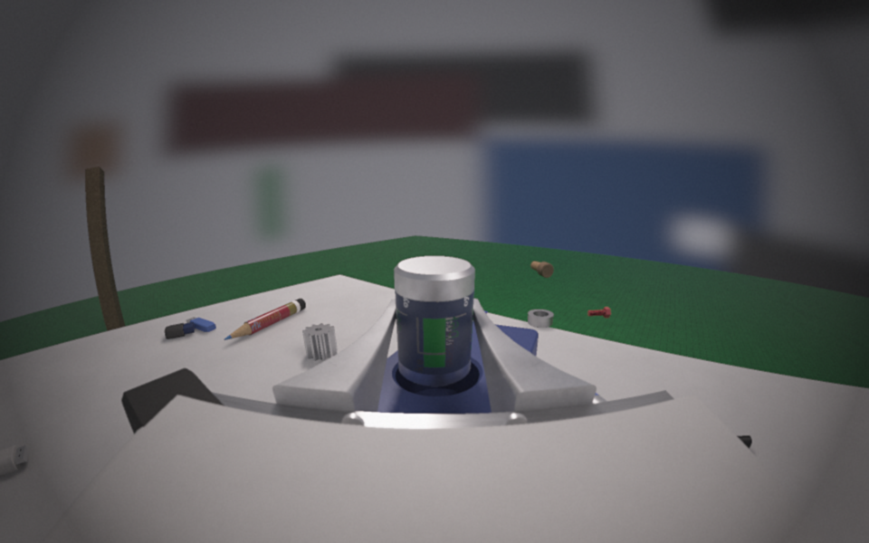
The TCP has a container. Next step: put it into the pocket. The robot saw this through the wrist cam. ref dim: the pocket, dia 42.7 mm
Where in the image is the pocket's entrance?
[437, 370]

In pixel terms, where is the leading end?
[434, 368]

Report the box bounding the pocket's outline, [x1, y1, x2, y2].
[395, 351, 479, 394]

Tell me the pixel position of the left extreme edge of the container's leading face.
[403, 368]

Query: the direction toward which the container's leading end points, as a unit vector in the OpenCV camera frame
[0.00, 0.96, 0.27]

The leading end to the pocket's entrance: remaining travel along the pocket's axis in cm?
0.1 cm

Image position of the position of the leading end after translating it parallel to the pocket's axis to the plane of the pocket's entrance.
[434, 370]
